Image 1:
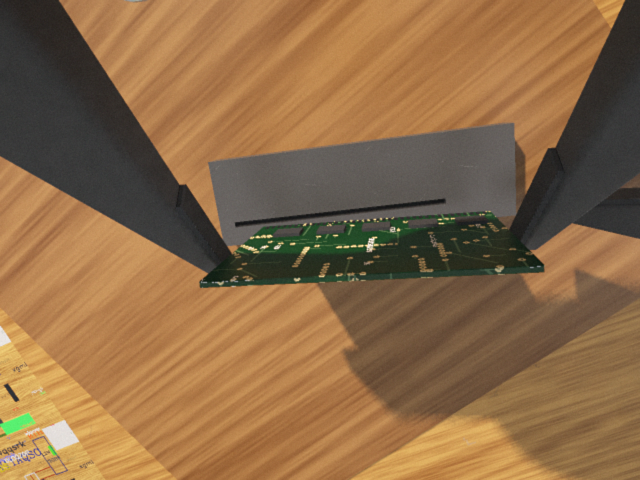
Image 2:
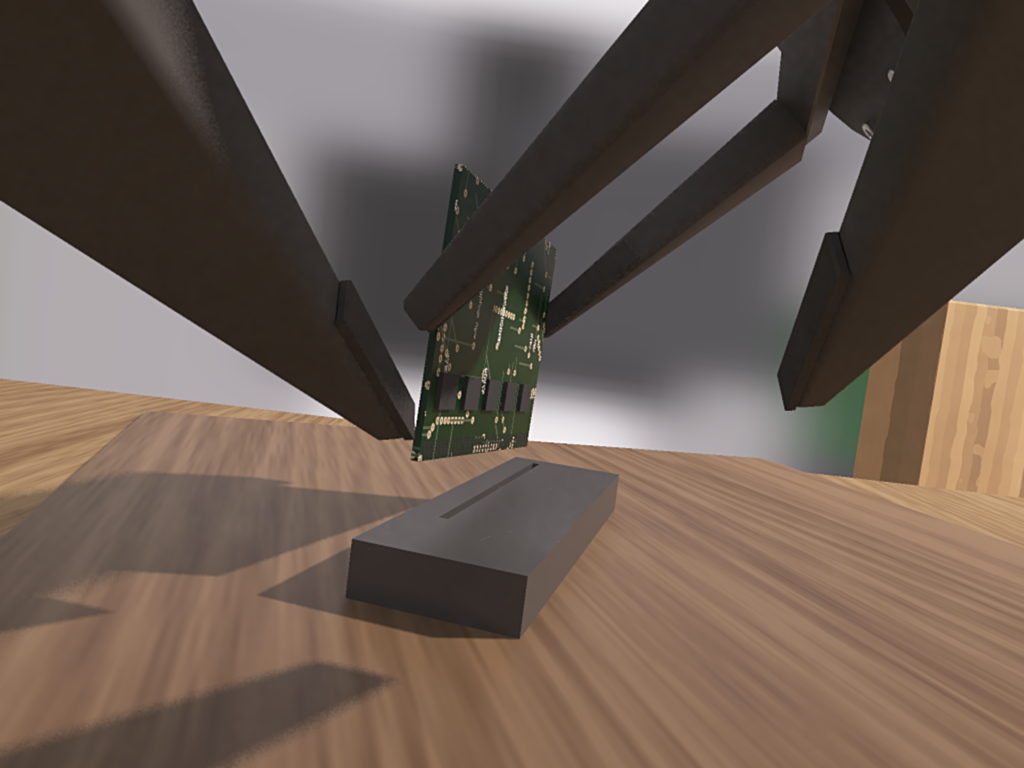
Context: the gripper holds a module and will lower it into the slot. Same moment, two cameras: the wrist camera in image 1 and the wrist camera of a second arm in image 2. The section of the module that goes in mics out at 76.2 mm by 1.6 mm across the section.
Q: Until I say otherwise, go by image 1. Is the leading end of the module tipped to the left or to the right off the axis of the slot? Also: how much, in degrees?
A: right, 5°
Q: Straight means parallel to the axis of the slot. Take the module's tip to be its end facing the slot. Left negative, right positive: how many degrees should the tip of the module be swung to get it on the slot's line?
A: -5°
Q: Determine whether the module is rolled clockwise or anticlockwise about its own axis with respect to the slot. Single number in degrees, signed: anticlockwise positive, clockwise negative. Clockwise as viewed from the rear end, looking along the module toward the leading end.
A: -1
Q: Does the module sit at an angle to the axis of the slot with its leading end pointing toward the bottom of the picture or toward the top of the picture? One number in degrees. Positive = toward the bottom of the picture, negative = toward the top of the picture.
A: 0
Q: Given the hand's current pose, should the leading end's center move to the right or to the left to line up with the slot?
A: left
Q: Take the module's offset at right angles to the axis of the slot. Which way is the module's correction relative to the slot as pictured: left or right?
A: Left
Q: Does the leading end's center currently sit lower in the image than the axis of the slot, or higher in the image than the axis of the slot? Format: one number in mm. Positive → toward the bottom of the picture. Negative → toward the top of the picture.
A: 0.5
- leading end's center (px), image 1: (371, 221)
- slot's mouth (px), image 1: (337, 213)
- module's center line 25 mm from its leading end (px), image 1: (367, 240)
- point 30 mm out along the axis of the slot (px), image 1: (333, 234)
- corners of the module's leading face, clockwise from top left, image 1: (268, 226), (484, 211), (484, 215), (268, 230)
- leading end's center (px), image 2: (480, 452)
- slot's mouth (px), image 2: (498, 485)
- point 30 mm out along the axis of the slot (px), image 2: (513, 364)
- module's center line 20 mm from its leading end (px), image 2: (493, 366)
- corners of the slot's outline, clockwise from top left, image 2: (440, 515), (531, 463), (538, 464), (450, 517)
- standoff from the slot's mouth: 9.6 mm
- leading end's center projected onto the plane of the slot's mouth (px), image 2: (475, 492)
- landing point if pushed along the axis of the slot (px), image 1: (370, 215)
